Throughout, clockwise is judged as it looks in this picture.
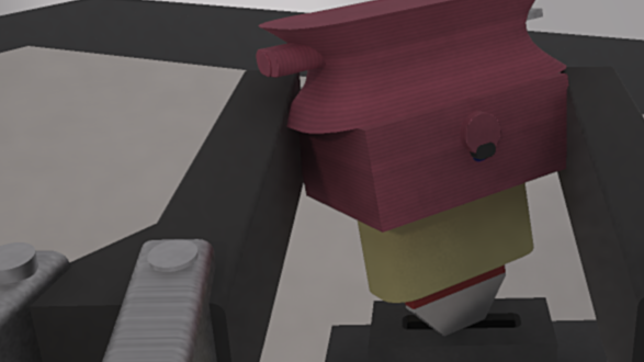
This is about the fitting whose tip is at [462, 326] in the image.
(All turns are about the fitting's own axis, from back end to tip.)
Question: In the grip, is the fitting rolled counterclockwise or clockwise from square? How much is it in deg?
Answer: 31 degrees counterclockwise

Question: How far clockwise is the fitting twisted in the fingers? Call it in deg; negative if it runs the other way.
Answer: -31
